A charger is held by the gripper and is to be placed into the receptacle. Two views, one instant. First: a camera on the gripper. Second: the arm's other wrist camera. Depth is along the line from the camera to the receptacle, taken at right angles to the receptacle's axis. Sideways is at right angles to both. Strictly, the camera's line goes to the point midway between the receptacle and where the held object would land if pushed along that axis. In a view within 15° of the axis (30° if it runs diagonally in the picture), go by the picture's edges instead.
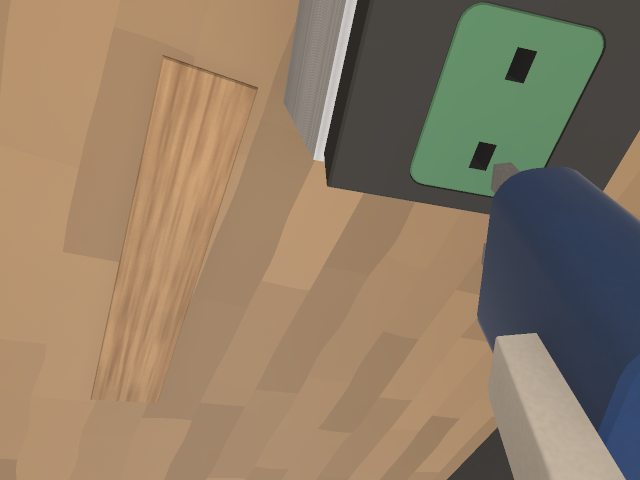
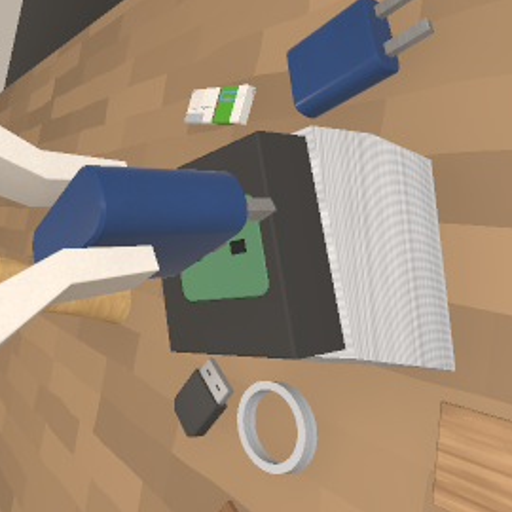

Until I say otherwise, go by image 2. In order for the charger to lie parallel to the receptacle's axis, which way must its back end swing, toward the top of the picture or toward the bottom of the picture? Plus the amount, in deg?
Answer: 0 deg
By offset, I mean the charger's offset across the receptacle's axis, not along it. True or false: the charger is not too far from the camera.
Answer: True
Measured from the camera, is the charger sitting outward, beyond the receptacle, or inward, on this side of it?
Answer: Inward
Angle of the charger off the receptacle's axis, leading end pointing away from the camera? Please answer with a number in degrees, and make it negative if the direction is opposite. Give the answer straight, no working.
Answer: 0
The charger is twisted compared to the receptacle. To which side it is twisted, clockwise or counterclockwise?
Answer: Counterclockwise
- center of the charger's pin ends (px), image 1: (494, 215)
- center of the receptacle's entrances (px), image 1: (500, 113)
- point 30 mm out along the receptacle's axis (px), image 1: (561, 162)
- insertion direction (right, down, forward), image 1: [-0.03, -0.54, 0.84]
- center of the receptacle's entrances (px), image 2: (215, 251)
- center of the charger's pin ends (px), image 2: (242, 226)
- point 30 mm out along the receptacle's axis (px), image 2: (147, 254)
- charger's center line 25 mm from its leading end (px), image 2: (179, 228)
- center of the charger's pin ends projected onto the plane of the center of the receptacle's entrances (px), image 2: (261, 226)
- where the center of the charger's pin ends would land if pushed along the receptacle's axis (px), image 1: (483, 199)
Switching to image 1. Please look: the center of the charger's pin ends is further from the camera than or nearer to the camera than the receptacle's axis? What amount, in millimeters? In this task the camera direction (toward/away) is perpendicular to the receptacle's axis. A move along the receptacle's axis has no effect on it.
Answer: 16 mm further
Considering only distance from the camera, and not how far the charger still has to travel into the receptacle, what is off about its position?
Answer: It is too far from the camera
